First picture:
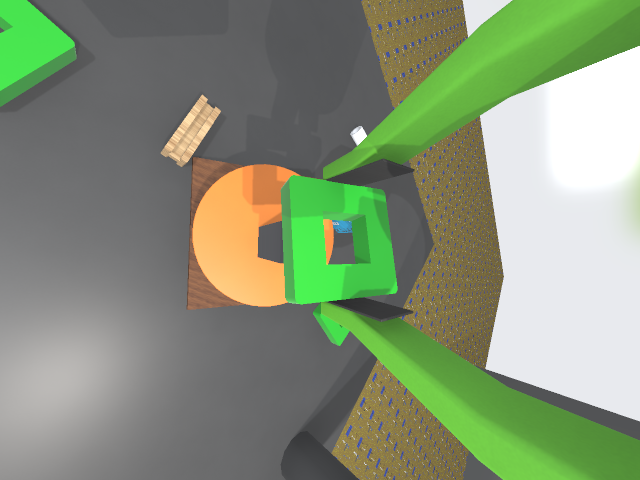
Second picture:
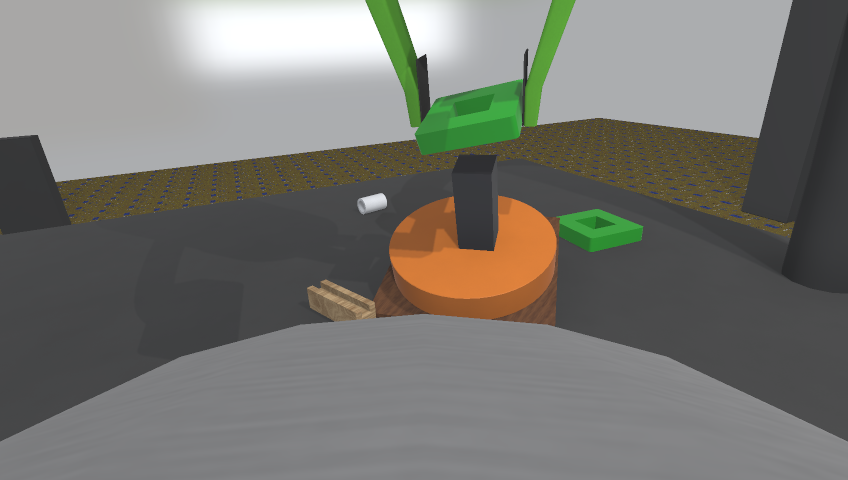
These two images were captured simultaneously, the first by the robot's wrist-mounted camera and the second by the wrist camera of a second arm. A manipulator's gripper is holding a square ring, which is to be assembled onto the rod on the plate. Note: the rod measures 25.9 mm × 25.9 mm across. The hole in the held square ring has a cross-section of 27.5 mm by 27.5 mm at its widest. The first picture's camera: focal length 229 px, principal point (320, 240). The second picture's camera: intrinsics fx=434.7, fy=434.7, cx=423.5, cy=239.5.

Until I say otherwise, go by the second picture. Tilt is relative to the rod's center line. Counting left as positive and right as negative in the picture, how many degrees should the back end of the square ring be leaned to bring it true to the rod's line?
-11°
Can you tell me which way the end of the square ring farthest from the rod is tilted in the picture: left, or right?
Left
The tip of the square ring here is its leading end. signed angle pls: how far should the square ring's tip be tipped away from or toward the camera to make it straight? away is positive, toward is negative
+2°
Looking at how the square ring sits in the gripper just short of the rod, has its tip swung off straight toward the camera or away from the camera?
Its tip has swung 2° toward the camera.
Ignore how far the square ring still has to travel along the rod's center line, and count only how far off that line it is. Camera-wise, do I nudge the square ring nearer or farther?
nearer
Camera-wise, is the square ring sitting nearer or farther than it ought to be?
farther
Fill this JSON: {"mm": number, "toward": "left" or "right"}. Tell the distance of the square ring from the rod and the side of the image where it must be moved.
{"mm": 2.1, "toward": "left"}
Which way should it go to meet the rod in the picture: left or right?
Left
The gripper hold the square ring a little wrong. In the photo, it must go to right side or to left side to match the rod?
Left side
